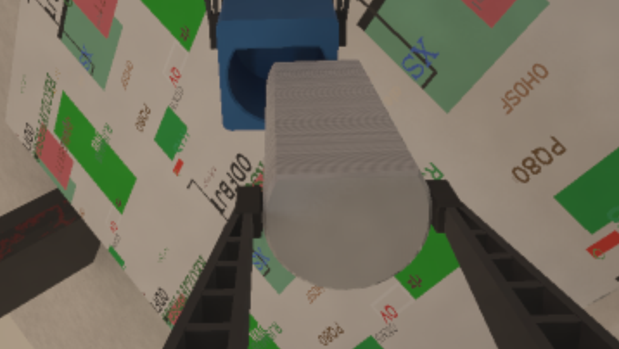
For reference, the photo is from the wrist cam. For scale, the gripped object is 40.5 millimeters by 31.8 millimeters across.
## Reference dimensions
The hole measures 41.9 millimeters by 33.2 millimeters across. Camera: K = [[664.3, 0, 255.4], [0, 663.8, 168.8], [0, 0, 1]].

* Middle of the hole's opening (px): (278, 77)
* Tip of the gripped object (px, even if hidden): (316, 88)
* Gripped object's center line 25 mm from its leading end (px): (320, 106)
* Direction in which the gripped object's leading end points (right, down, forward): [0.02, -0.37, 0.93]
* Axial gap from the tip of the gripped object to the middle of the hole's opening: 9.4 mm
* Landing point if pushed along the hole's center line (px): (315, 79)
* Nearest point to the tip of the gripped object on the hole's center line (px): (278, 85)
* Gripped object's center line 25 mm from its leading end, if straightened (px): (320, 115)

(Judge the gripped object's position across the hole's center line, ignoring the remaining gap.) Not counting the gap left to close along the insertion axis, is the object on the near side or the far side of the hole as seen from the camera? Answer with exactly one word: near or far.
far

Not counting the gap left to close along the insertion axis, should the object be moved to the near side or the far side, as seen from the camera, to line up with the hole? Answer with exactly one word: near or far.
near

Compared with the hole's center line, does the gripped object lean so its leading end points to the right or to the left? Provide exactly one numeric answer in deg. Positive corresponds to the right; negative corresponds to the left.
-1

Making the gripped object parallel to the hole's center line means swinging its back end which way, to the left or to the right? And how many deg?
1 deg left

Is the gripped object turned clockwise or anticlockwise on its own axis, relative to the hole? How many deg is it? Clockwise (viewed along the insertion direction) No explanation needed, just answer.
1 deg anticlockwise

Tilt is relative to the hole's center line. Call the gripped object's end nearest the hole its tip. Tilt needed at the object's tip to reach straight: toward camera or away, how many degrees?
Toward, 8°

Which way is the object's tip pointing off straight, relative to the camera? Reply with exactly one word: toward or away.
away
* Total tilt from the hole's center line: 8 deg
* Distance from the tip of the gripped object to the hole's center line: 15.4 mm
